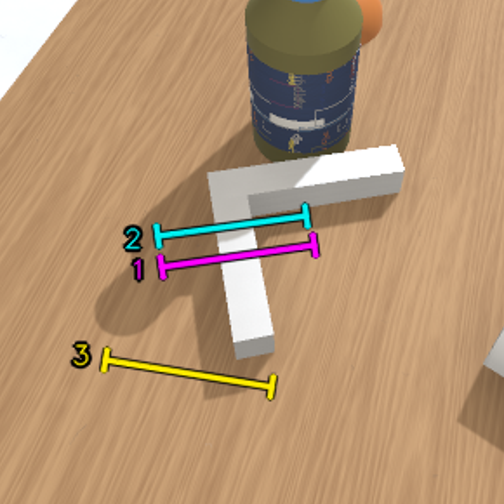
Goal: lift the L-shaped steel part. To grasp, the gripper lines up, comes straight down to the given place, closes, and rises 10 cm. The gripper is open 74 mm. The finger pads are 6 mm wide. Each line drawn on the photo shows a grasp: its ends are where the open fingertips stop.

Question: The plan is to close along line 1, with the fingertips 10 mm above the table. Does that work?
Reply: Yes
